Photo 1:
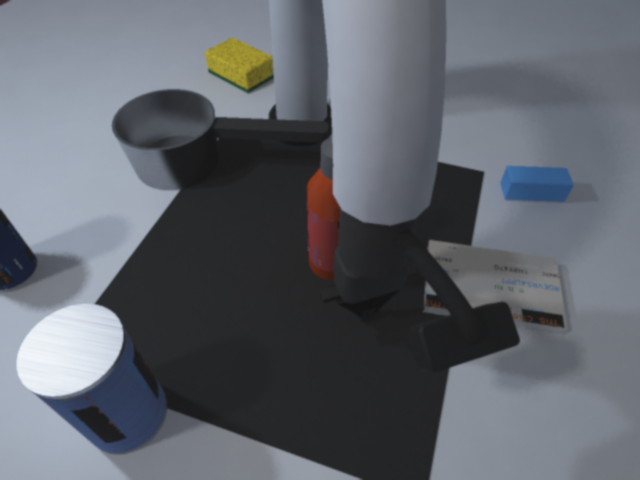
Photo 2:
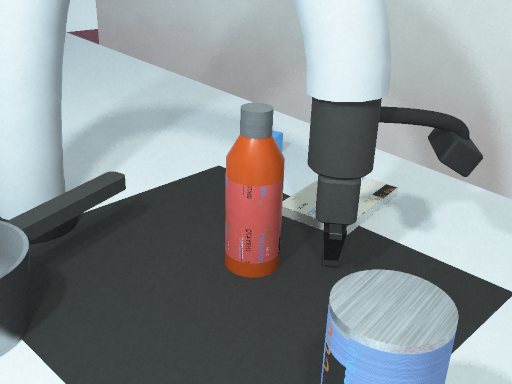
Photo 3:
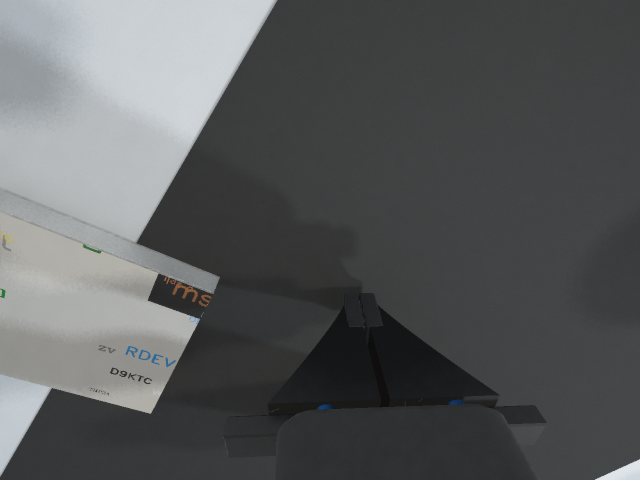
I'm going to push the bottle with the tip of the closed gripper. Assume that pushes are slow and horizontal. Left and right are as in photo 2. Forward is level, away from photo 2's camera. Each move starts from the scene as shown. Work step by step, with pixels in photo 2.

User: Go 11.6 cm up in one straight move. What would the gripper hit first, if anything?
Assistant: Path of the gripper's tip: [330, 262] to [341, 148]
Height above the table: 0.5 cm to 12.0 cm
Nothing is in the way.
Answer: Nothing

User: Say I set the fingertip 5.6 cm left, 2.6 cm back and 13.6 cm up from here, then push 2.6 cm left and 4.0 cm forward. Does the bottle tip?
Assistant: Center of mass: [253, 201]
Path: [280, 134] to [248, 118]
The push is 14.1 cm up, and the edge of the base is 2.6 cm past the center of mass.
Tipping takes table friction over about 0.2, and most tables have more.
Answer: Yes.

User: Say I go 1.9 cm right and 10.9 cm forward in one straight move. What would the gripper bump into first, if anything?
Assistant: Path of the gripper's tip: [330, 262] to [336, 210]
Height above the table: 0.5 cm to 0.5 cm
After 5.2 cm, a finger hits the notebook at [341, 226].
Answer: The notebook
